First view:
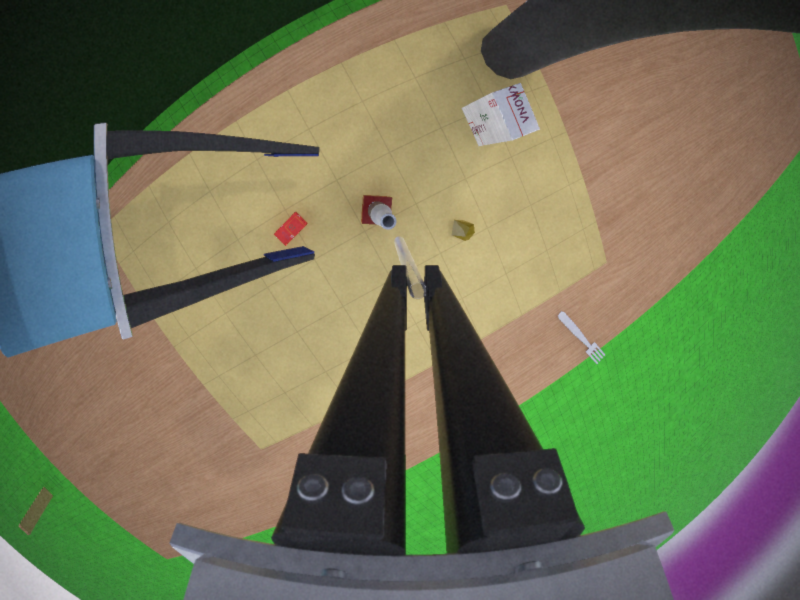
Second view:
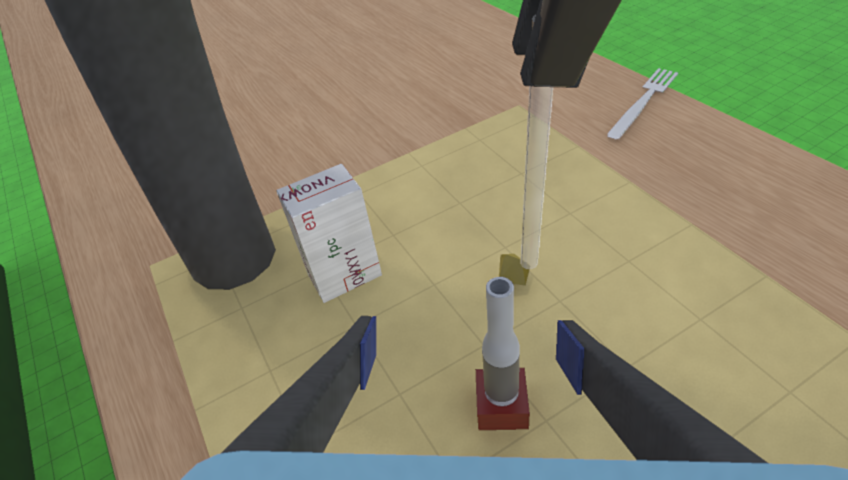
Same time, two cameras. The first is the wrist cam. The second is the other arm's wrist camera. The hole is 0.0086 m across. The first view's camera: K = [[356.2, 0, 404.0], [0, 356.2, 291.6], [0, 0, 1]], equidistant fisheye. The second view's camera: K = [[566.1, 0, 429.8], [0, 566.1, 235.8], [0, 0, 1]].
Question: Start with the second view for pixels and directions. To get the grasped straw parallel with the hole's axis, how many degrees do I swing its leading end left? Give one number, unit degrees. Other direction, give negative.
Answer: -1
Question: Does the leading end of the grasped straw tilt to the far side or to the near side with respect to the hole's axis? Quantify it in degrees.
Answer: far side, 5°
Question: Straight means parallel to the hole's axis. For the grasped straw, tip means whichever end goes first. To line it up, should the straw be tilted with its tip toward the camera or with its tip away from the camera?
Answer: Tilt it 5° with its tip toward the camera.
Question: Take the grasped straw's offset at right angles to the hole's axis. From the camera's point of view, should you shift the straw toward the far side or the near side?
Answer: The near side
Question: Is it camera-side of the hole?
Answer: No.
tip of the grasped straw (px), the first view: (399, 241)
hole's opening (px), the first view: (388, 221)
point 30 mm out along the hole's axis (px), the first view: (394, 227)
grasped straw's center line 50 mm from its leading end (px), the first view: (405, 257)
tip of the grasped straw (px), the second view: (529, 262)
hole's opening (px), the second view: (499, 286)
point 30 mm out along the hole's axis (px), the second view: (498, 237)
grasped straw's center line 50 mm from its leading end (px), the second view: (534, 177)
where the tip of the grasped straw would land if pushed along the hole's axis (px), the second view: (528, 270)
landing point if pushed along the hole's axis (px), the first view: (398, 240)
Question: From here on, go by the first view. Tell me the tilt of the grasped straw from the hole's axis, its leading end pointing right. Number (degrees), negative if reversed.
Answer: 5
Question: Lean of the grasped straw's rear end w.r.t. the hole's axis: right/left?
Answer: left
